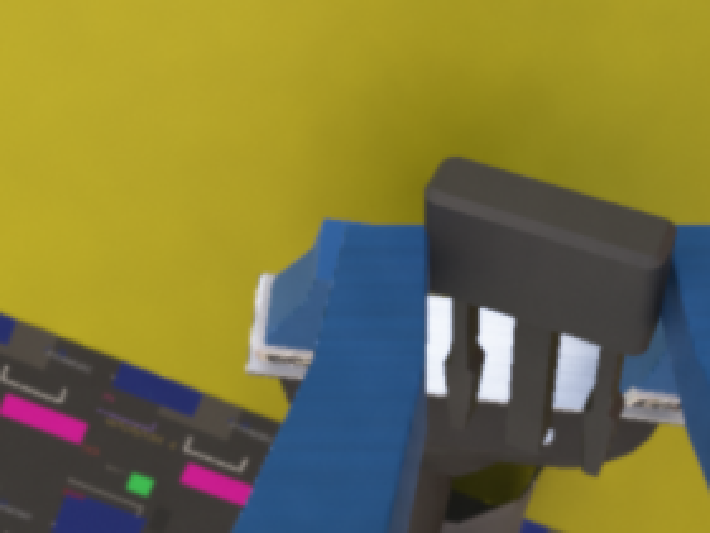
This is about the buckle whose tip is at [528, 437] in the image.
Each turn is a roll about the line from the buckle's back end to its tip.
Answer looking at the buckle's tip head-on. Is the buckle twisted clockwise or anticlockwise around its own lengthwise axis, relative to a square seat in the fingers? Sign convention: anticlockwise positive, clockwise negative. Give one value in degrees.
23
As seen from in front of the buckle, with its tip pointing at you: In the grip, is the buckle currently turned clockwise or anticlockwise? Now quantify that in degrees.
Anticlockwise, 23°
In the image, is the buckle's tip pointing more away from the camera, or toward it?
Away
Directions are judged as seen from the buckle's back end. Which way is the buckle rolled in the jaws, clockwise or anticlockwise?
Clockwise
